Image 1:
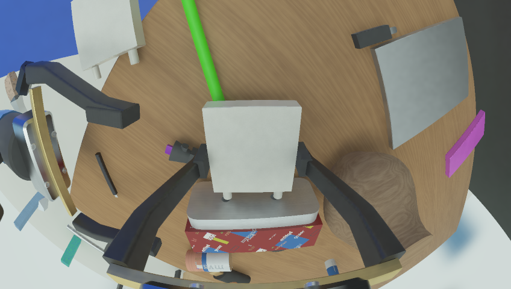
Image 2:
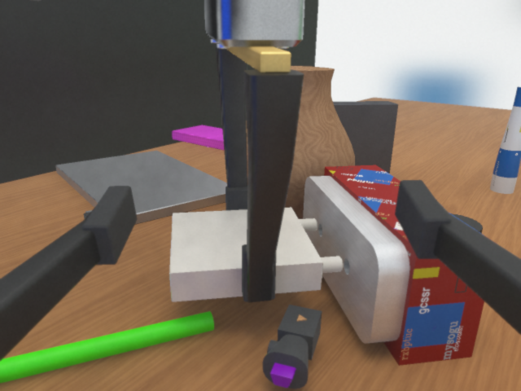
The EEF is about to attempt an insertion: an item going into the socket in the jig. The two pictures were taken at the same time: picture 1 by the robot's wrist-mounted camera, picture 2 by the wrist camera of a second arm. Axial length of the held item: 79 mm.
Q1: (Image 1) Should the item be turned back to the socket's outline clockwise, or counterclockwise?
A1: counterclockwise
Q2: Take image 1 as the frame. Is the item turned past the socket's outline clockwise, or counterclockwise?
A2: clockwise
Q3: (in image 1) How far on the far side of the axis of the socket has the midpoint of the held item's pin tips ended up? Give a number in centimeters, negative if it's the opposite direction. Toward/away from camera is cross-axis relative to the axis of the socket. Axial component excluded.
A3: -0.14
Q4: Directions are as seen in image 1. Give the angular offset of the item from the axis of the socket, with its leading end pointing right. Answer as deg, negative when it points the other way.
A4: 0
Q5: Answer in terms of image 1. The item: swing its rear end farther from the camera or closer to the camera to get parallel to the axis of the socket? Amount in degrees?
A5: 0°
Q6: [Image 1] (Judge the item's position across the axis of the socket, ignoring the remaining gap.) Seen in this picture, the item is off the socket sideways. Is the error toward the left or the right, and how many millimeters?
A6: Toward the right, 2.0 mm
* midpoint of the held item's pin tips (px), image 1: [252, 197]
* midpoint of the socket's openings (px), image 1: [250, 198]
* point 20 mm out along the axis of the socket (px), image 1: [250, 179]
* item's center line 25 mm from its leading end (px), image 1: [252, 173]
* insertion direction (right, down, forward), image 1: [0.01, 0.87, 0.50]
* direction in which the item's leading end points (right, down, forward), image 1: [0.01, 0.87, 0.50]
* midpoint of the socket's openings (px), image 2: [332, 246]
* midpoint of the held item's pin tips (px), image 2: [327, 242]
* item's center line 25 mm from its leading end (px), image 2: [279, 245]
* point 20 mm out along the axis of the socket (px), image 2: [294, 249]
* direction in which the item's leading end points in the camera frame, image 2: [0.99, -0.04, 0.16]
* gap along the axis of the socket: 0.23 cm
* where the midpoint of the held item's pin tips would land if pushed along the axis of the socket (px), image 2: [331, 242]
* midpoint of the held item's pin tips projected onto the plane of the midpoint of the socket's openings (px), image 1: [252, 199]
